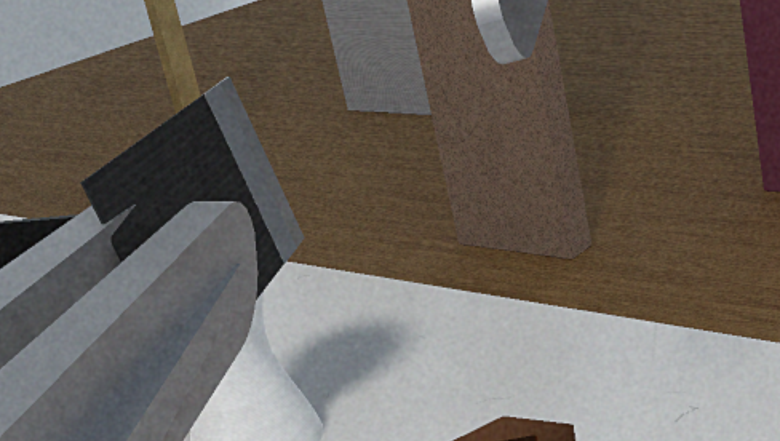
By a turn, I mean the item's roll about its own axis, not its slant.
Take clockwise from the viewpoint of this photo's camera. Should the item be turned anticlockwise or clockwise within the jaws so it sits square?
Clockwise

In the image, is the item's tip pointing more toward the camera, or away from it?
Away
